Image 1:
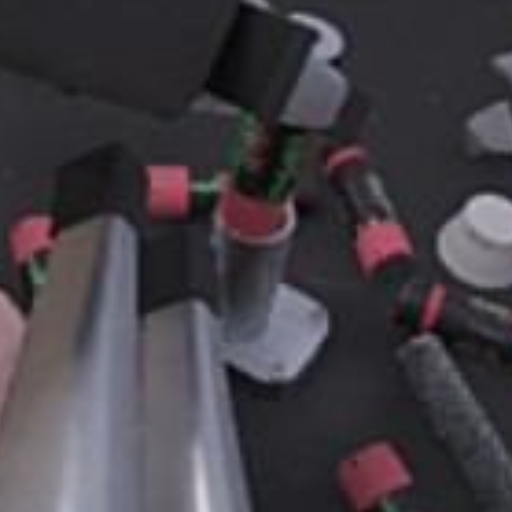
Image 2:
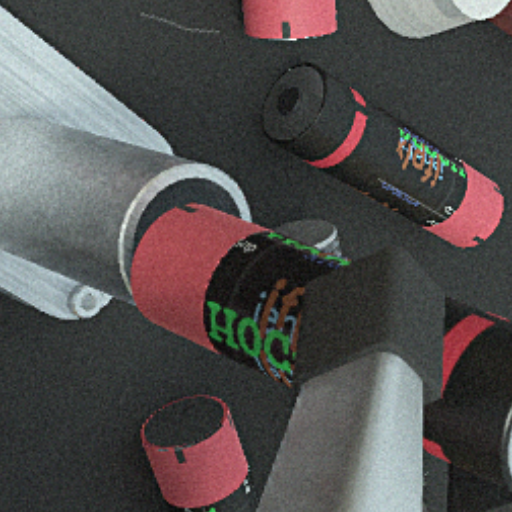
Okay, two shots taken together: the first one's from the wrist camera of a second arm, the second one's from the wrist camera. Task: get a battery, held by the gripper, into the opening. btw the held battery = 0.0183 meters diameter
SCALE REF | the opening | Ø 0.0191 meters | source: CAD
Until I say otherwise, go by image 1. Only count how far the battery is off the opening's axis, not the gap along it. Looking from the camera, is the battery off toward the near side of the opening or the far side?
Near side
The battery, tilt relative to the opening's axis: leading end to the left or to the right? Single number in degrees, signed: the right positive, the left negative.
-5
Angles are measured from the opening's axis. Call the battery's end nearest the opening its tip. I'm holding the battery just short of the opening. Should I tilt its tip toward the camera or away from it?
Toward the camera.
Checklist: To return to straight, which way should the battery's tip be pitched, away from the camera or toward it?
The tip should be pitched 3° toward the camera.
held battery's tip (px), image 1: (249, 214)
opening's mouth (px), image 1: (256, 213)
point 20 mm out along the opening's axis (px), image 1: (266, 162)
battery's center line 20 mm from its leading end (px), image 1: (265, 167)
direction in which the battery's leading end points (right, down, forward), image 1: [-0.15, 0.68, 0.72]
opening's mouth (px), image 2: (189, 242)
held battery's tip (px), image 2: (182, 265)
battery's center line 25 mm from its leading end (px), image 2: (305, 317)
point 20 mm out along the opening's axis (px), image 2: (278, 272)
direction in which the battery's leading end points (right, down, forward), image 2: [-0.78, -0.29, 0.55]
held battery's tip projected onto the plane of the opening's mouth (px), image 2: (174, 262)
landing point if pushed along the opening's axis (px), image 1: (248, 219)
